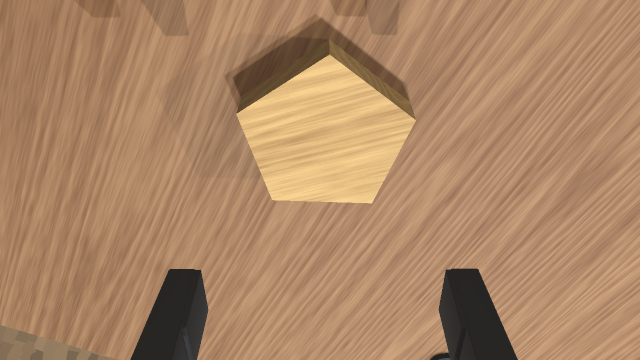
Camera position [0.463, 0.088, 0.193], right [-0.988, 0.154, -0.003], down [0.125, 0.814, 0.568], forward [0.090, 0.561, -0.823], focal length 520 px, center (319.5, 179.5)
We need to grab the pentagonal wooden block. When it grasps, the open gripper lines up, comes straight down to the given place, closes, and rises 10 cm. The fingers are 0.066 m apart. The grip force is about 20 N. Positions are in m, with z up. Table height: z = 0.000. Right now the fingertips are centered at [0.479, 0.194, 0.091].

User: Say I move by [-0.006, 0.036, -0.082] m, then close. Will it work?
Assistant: No
